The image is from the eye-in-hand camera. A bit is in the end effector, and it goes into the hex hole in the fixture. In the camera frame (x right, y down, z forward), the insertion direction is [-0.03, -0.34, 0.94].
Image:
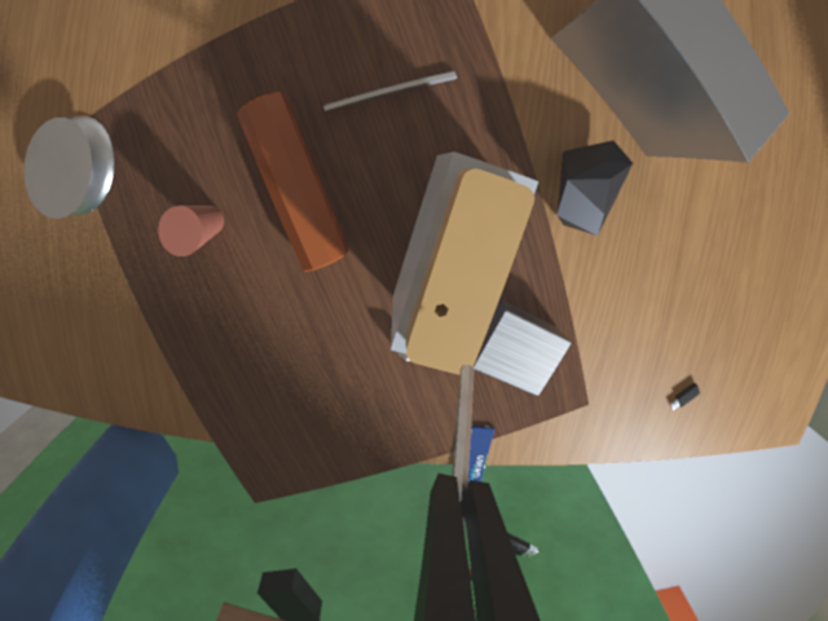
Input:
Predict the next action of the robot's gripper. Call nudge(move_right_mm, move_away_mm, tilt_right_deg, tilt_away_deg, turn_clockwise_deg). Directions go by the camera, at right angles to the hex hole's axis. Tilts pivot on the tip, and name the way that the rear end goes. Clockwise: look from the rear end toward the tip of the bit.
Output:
nudge(-3.0, -20.0, 16, -24, 1)
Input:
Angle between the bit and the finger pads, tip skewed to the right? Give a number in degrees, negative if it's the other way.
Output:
-1
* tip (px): (467, 368)
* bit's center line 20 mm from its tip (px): (464, 413)
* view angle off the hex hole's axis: 20°
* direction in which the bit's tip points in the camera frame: [0.12, -0.72, 0.68]
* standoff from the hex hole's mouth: 13.8 mm
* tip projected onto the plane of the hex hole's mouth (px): (462, 352)
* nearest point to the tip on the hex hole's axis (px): (444, 322)
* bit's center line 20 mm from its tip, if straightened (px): (475, 394)
